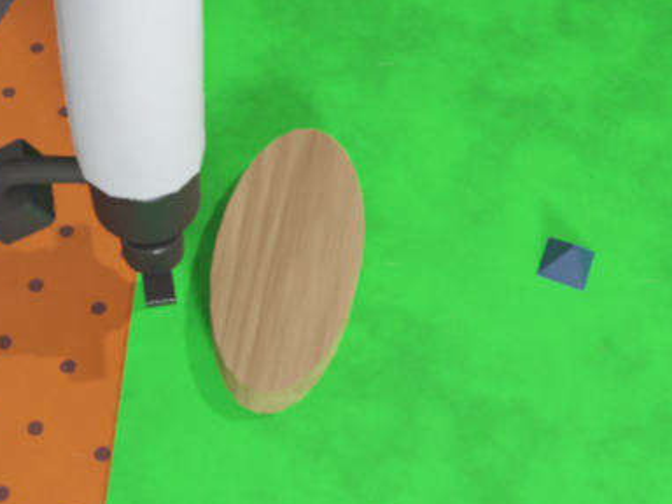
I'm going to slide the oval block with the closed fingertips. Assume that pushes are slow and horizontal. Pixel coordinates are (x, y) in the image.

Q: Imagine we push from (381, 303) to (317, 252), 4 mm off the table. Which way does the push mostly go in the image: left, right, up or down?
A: left

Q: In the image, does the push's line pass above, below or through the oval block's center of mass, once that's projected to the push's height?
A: Above it

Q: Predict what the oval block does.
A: It slides, and turns counterclockwise by about 25° (seen from above).
